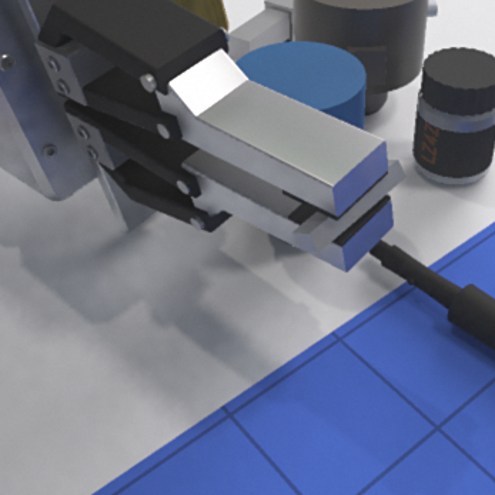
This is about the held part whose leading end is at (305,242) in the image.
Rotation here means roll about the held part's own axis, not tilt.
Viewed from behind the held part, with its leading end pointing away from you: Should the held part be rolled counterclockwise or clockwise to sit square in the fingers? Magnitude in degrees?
Counterclockwise, 28°
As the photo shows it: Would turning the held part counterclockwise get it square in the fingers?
No
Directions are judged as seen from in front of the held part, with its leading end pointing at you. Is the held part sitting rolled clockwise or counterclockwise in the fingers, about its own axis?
Counterclockwise
